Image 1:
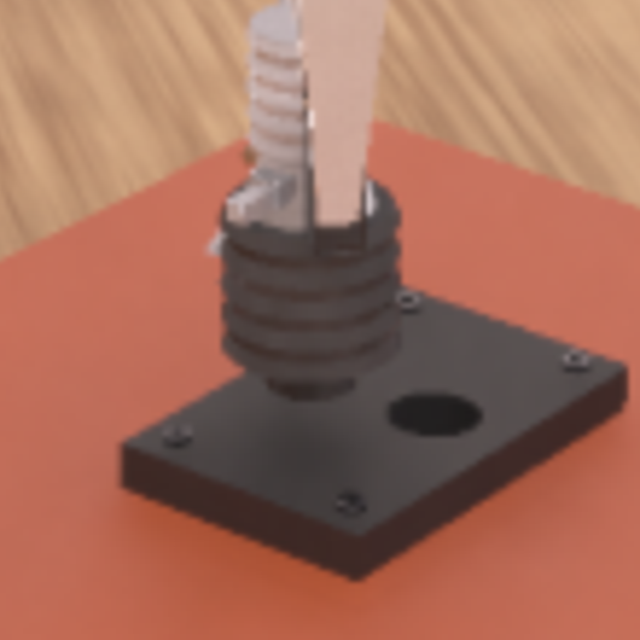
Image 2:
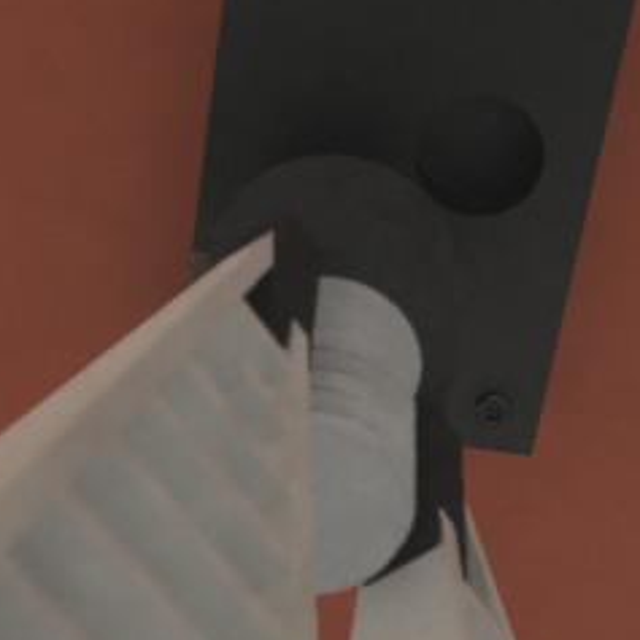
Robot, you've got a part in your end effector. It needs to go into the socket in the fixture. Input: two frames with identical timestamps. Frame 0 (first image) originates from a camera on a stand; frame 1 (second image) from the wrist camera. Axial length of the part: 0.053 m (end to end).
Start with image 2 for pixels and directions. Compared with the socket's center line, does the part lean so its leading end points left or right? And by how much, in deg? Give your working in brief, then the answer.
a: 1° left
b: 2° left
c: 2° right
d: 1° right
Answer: Leading end at (336,248)
30 mm back along its center line: (323,379)
If it were straight, that would be at (336,375)
The difference has a component of 13.5 px left
At about 11.27 px/mm, that's 13.5 / 11.27 = 1.2 mm
Its rear end leans asin(1.2 / 30) = 2° that way, so its leading end points right
Answer: c
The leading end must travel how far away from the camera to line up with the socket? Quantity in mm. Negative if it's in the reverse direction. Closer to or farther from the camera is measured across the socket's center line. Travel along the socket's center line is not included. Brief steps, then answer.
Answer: Image 2: leading end at (336,248), socket at (479,156)
Image 1: leading end at (311,381), socket at (434,414)
Let g be the gap along the axis, d the offset away from image 2's camera, and s the offset to the right in image 2
s ≈ -15.7 mm
In image 2 it looks 6.3 mm out along the axis: 0.34 g + 0.93 d + 0.11 s = 6.3
In image 1 it looks 3.8 mm out along the axis: 0.89 g - 0.44 d - 0.16 s = 3.8
Solving: g = 4.8 mm, d = 6.9 mm
Answer: -6.9
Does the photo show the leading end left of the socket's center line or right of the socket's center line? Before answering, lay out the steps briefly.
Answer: Leading end at (336,248), socket at (479,156)
Gap along the axis ≈ 4.9 mm
Pushed straight in, it lands at (336,230)
Its miss has a component of 149.7 px left
Scale that way ≈ 9.52 px/mm
Offset = 149.7 / 9.52 = 15.7 mm
Answer: left
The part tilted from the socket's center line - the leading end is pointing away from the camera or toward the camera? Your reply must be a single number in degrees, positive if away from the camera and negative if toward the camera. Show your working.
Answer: If it were straight, the part would be seen about 22° from end-on
It's seen about 23° from end-on
Its rear end leans 23 - 22 = 1° away from the camera, so its leading end points toward the camera
Answer: -1
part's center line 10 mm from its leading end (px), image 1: (311,316)
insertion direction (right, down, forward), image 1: [-0.03, 0.86, 0.51]
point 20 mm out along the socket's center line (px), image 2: (494,227)
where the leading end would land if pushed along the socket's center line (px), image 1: (310,412)
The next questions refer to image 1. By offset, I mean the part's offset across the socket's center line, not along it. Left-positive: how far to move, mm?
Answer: -17.1 mm
